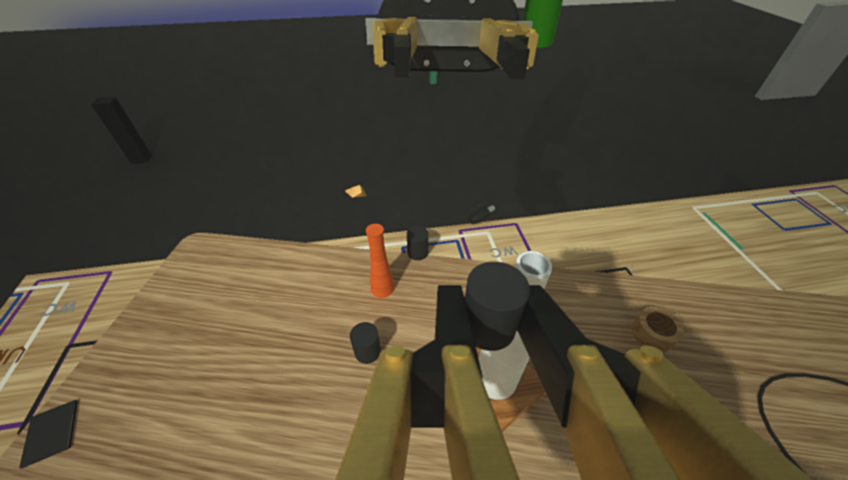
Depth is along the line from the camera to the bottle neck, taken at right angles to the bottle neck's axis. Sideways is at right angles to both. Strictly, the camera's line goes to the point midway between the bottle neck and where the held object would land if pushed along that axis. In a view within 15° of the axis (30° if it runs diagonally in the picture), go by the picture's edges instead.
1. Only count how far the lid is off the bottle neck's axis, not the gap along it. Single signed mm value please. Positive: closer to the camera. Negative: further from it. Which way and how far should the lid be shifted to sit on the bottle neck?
-38.2
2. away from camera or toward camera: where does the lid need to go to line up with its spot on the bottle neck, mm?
away from camera, 38.2 mm
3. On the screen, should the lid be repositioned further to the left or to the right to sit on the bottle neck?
It should be repositioned further to the right.
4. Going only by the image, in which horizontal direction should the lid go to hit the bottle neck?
Rightward
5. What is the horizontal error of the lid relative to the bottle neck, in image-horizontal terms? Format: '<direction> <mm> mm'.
left 9.9 mm
